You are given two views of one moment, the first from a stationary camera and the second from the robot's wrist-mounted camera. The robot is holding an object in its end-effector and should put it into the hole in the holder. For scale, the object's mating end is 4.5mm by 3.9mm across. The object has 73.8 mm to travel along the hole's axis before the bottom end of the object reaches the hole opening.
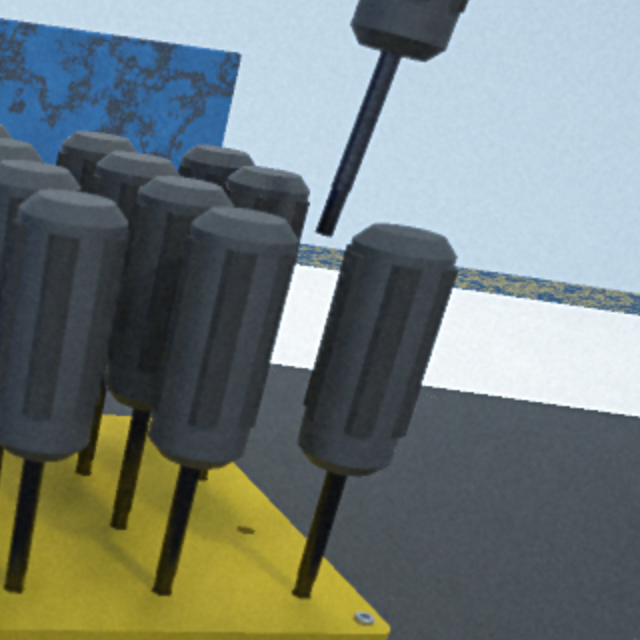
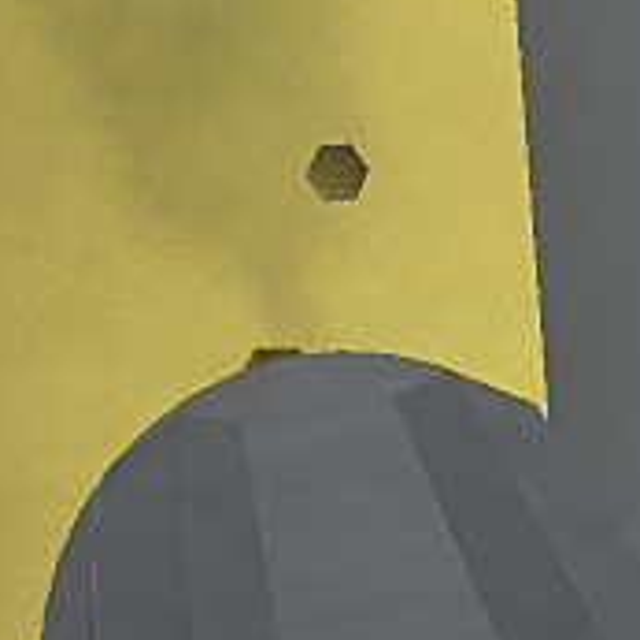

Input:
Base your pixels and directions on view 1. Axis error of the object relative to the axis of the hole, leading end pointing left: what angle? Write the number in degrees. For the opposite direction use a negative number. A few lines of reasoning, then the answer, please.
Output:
Leading end at x=323, y=235
30 mm back along its center line: x=376, y=93
If it were straight, that would be at x=361, y=90
The difference has a component of 15.5 px right
At about 4.84 px/mm, that's 15.5 / 4.84 = 3.2 mm
Its tail end leans asin(3.2 / 30) = 6° that way, so its leading end points left
Answer: 6
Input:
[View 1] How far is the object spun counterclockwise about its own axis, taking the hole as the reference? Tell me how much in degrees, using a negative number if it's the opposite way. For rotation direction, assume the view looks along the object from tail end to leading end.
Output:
-4
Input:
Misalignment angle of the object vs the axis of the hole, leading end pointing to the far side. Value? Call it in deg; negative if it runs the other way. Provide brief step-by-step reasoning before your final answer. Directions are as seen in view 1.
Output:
If it were straight, the object would be seen about 81° from end-on
It's seen about 85° from end-on
Its tail end leans 85 - 81 = 4° to the far side, so its leading end points to the near side
Answer: -4
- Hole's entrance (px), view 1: x=245, y=530
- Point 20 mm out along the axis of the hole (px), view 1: x=264, y=457
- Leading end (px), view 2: x=276, y=385
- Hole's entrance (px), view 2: x=337, y=173
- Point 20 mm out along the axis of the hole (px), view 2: x=325, y=213
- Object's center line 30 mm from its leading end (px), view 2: x=318, y=557
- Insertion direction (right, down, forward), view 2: [0.00, 0.00, 1.00]
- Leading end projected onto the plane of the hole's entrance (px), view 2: x=338, y=173
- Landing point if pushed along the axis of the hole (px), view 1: x=245, y=530
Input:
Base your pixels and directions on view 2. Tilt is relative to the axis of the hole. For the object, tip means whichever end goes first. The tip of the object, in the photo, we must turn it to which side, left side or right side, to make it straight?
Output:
right
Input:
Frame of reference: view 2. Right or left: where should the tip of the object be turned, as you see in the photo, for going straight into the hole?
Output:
right
